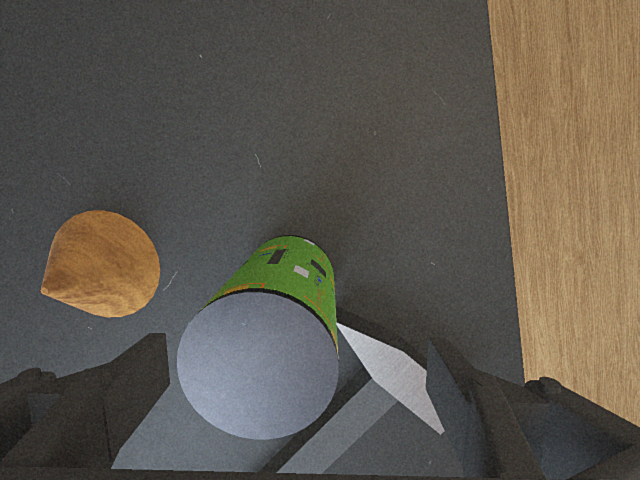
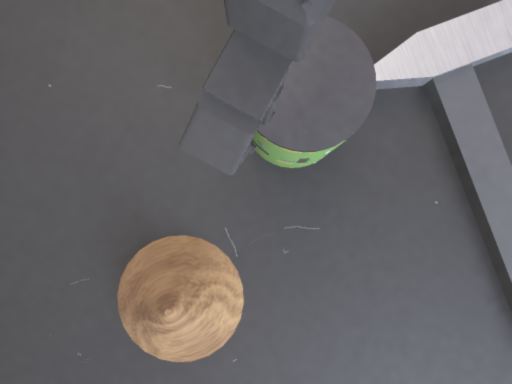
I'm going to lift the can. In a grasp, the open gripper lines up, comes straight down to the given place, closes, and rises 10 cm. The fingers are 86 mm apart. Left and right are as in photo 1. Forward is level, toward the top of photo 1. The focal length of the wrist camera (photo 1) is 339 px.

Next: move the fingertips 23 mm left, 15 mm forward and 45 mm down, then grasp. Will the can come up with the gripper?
No.

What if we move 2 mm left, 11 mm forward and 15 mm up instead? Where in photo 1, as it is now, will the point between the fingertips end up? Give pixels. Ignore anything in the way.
(283, 354)

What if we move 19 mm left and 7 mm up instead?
(234, 373)

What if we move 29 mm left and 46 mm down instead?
(244, 307)

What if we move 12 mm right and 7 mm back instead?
(332, 382)
